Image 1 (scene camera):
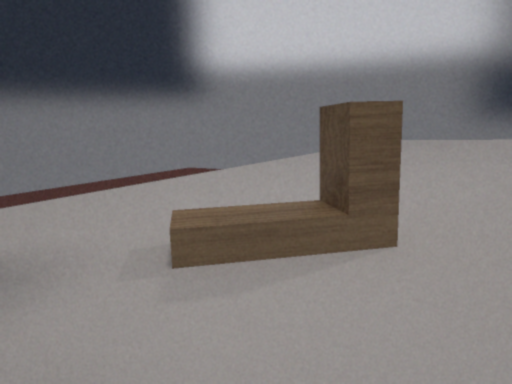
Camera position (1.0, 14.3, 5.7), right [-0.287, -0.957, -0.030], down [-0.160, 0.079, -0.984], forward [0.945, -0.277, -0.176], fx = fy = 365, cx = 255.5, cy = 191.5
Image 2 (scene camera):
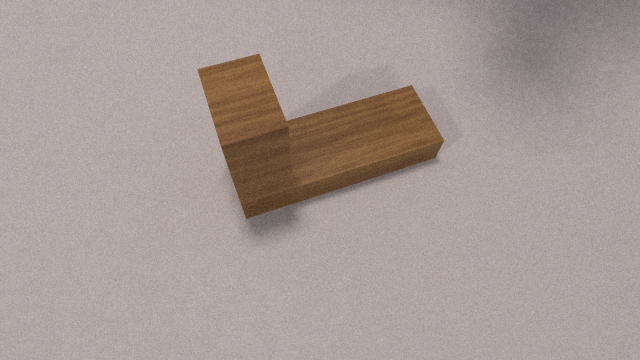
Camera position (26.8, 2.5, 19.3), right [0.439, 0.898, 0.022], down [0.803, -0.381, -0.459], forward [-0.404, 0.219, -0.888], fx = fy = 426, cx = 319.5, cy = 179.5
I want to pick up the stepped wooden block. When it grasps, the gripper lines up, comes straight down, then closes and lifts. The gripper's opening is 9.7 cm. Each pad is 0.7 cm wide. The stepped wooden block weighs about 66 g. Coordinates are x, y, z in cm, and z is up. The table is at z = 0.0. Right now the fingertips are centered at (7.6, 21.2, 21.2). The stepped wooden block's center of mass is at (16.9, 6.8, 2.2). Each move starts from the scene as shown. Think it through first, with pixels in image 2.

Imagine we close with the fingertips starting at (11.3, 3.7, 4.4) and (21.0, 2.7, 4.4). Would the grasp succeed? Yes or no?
Open fingertips: (190, 50) and (248, 236)
Their height above the table: 4.4 cm
Way in: clear.
The fingers overlap it by 2.3 cm from their tips.
Width at the pads: 3.6 cm
Once gripped, the pads press on it head-on.
Weight: about 66 g
Center of mass: (302, 143), 3.5 cm horizontally from the middle of where it's gripped
The pads can hold that.
Answer: Yes

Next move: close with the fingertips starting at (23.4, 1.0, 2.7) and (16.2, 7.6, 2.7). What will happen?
Open fingertips: (233, 325) and (310, 120)
Their height above the table: 2.7 cm
Way in: clear.
The fingers overlap it by 3.9 cm from their tips.
They meet a corner or a slope.
That's too steep for friction to hold.
Answer: It slips out as the fingers close.

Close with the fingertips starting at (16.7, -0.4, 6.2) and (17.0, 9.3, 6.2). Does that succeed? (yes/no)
Open fingertips: (114, 150) and (359, 68)
Their height above the table: 6.2 cm
Way in: clear.
The fingers overlap it by 0.5 cm from their tips.
Width at the pads: 2.4 cm
Once gripped, the pads press on it head-on.
Weight: about 66 g
Center of mass: (302, 143), 2.3 cm horizontally from the middle of where it's gripped
The pads can hold that.
Answer: yes

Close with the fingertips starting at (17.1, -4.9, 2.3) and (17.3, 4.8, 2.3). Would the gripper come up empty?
Open fingertips: (44, 248) and (266, 164)
Their height above the table: 2.3 cm
Way in: a finger hits the stepped wooden block at (264, 95).
Answer: Yes
